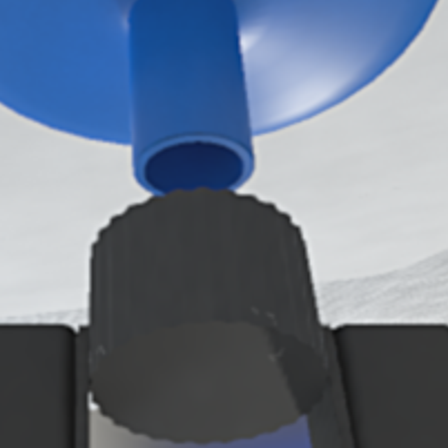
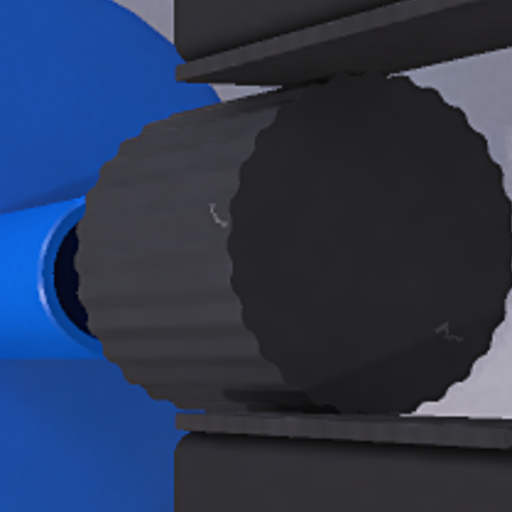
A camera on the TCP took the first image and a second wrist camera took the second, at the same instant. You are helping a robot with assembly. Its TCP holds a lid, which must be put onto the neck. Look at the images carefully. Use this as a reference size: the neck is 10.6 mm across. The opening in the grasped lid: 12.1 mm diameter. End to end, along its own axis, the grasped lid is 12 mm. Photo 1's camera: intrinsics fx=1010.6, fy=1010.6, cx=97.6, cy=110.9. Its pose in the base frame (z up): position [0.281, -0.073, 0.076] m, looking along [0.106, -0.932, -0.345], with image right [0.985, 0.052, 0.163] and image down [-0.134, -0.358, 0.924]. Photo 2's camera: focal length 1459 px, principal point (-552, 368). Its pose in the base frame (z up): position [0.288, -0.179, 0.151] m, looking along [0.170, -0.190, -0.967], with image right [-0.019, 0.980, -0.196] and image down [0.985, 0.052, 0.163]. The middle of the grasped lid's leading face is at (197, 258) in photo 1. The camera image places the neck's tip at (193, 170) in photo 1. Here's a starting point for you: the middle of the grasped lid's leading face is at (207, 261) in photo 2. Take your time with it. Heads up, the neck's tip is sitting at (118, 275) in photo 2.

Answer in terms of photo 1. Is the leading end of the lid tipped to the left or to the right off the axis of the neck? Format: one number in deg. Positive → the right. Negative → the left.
-1

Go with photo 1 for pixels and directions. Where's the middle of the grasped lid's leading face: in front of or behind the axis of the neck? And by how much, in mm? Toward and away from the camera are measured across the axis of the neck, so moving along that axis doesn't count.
0 mm

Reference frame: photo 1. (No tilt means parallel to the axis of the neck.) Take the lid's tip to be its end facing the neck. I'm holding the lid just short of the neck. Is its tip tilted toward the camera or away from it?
Away from the camera.

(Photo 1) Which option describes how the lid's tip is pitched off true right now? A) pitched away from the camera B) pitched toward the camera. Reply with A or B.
A
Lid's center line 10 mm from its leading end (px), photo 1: (206, 368)
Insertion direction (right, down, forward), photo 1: [-0.01, -0.79, 0.61]
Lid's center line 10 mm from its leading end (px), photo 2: (350, 247)
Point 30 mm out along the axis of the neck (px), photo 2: (504, 234)
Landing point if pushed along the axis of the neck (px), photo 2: (122, 270)
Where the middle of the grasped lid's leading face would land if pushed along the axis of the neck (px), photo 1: (190, 168)

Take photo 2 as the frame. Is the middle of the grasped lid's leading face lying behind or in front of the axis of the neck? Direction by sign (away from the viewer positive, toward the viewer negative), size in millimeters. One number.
0
